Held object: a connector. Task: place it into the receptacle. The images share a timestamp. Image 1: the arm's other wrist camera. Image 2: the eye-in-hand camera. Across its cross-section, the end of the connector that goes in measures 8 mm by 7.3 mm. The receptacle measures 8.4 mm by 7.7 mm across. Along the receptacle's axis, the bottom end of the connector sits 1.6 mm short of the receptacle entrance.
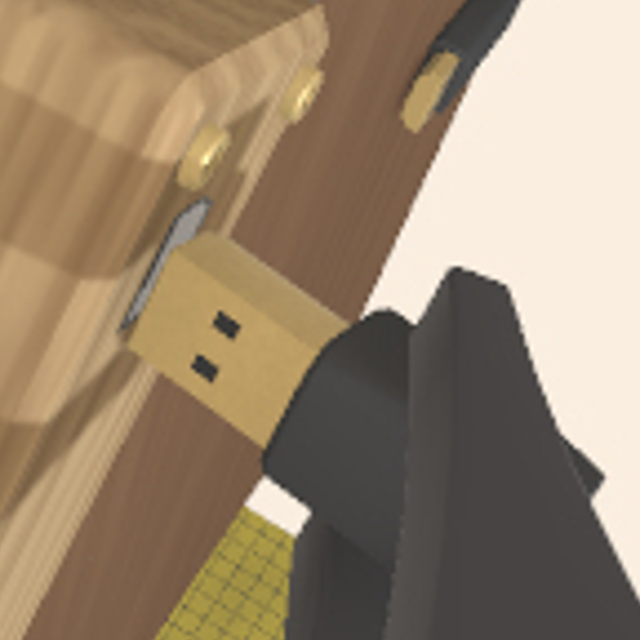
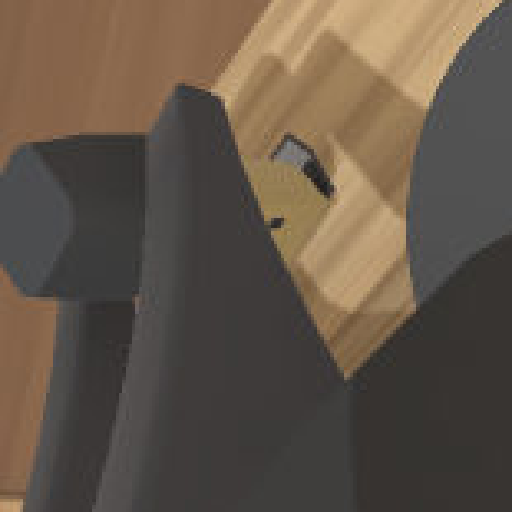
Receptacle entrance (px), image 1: [170, 257]
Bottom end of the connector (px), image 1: [176, 280]
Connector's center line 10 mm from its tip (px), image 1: [296, 368]
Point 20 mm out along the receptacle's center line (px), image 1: [426, 412]
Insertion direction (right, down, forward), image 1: [-0.85, -0.51, 0.10]
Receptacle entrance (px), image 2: [288, 190]
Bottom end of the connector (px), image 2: [286, 208]
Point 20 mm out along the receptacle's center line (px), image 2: [111, 169]
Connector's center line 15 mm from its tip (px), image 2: [166, 213]
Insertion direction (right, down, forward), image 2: [0.83, 0.13, 0.54]
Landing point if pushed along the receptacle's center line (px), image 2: [299, 209]
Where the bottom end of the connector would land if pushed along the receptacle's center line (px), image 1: [156, 268]
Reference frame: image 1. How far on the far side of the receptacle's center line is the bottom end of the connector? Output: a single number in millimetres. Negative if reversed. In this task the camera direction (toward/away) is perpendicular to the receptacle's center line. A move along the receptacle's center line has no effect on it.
-2.3
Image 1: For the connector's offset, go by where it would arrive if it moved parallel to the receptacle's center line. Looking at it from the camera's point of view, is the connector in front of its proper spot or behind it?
front
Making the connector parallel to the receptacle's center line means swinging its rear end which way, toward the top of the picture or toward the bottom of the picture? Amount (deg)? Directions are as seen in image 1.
Up, 4 deg
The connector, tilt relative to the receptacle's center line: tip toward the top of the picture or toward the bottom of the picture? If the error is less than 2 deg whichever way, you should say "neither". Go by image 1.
Up
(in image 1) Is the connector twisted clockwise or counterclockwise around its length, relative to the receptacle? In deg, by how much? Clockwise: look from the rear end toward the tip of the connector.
Counterclockwise, 5 deg
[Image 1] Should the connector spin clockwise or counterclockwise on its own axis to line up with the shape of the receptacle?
Clockwise
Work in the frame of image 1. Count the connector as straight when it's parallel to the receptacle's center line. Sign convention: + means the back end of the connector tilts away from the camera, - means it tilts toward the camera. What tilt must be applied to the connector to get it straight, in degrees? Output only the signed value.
+8
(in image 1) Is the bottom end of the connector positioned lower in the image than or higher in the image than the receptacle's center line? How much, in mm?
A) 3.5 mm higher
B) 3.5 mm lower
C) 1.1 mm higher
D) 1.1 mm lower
D
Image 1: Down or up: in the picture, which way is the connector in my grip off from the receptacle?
down
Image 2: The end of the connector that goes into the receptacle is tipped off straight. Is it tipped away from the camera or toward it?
away
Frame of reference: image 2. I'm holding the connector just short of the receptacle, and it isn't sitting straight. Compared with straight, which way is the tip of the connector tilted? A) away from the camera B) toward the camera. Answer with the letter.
A
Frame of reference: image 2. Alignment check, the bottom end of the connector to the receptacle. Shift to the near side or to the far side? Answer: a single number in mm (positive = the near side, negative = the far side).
-1.9
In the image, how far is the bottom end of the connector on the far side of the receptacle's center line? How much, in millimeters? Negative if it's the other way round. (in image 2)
-1.9
